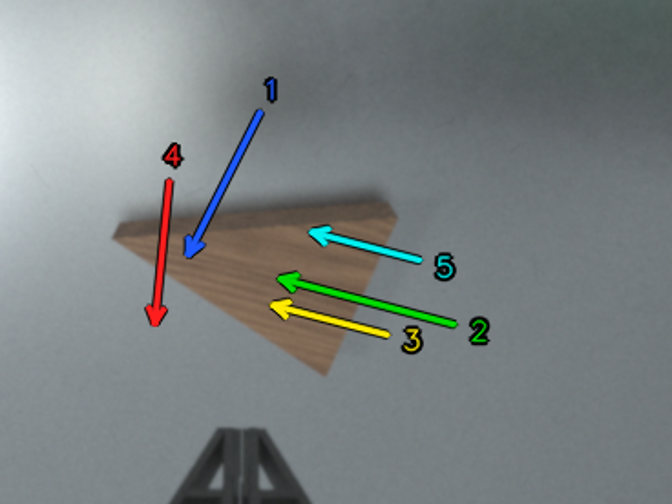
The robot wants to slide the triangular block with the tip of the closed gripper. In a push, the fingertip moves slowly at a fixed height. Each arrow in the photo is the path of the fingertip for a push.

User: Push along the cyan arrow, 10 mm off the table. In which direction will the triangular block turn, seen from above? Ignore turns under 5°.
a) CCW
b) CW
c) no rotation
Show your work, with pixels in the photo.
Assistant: The push goes from (419, 260) to (312, 232).
In the photo, it goes mostly left.
The center of mass is at (278, 273).
The push's line passes above the center of mass.
Pushing left, above the center of mass, turns it counterclockwise.
Answer: a
